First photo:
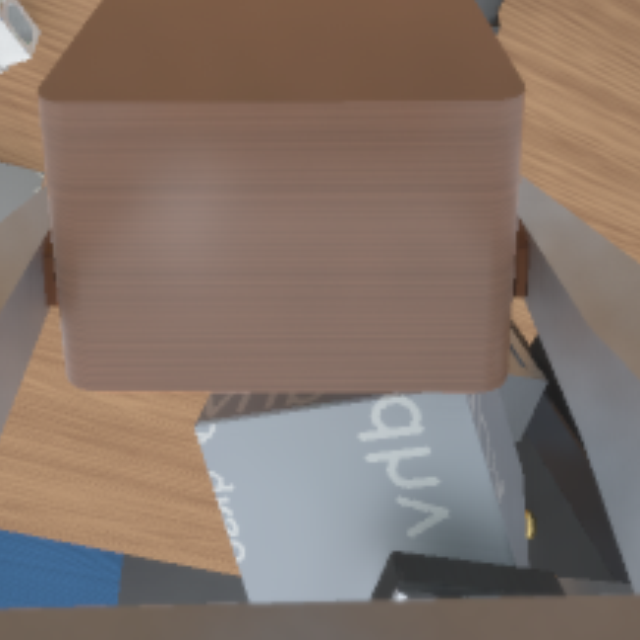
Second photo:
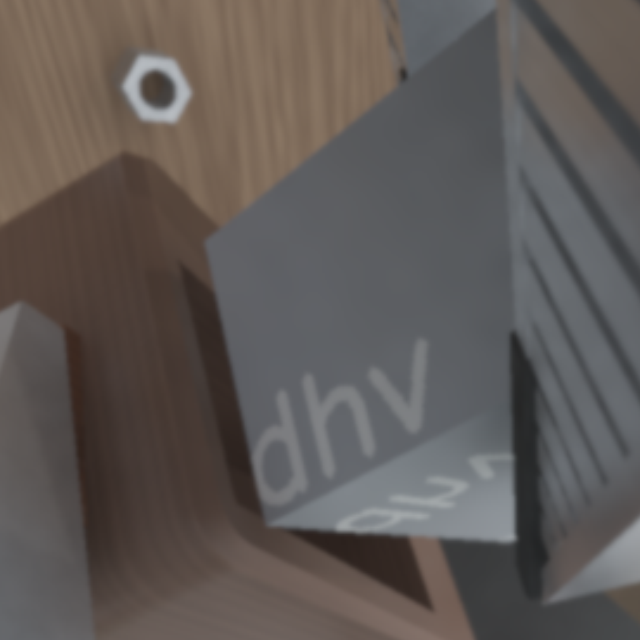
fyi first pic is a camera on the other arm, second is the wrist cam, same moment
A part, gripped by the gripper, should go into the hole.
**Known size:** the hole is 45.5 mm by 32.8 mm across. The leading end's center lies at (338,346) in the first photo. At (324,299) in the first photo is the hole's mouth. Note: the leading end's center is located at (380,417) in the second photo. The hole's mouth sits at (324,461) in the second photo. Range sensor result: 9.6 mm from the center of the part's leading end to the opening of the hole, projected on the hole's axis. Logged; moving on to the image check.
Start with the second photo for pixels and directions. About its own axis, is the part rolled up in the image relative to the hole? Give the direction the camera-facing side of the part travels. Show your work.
Across its leading end, its midline runs from (352,310) to (410,533)
Matched to the hole, that would run from (367,317) to (395,530)
So it's rolled about 10° down in the image
Final answer: No
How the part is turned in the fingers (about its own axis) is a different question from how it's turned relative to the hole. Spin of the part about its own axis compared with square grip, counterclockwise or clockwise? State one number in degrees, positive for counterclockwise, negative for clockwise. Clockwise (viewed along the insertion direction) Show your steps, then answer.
Across its leading end, its midline runs from (352,310) to (410,533)
Square in the fingers, that would run from (383,329) to (376,522)
So it's rolled about 22° counterclockwise
Final answer: 22
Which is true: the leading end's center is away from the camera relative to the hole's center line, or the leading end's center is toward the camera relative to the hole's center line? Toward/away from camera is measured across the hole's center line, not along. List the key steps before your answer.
The second photo: leading end at (380,417), hole at (324,461)
The first photo: leading end at (338,346), hole at (324,299)
Let g be the gap along the axis, d the offset away from the second photo's camera, and s the offset downward in the second photo
s ≈ -1.5 mm
In the second photo it looks 8.5 mm out along the axis: 0.95 g + 0.32 d = 8.5
In the first photo it looks 2.4 mm across the axis (right is positive): -0.81 d - 0.59 s = 2.4
Solving: g = 9.6 mm, d = -1.9 mm
Final answer: Toward
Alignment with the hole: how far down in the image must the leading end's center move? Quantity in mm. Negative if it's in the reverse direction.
1.5
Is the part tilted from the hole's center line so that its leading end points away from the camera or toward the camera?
Away
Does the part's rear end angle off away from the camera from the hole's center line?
No
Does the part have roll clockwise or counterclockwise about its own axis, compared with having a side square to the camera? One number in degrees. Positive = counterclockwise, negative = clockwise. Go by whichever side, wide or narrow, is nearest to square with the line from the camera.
-28
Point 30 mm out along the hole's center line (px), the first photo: (325,443)
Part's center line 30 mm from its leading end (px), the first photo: (387,507)
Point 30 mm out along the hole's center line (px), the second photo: (532,351)
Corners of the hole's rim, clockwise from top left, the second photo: (177,259), (374,437), (435,614), (235,503)
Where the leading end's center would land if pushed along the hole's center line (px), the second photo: (314,453)
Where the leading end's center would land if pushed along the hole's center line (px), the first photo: (338,298)
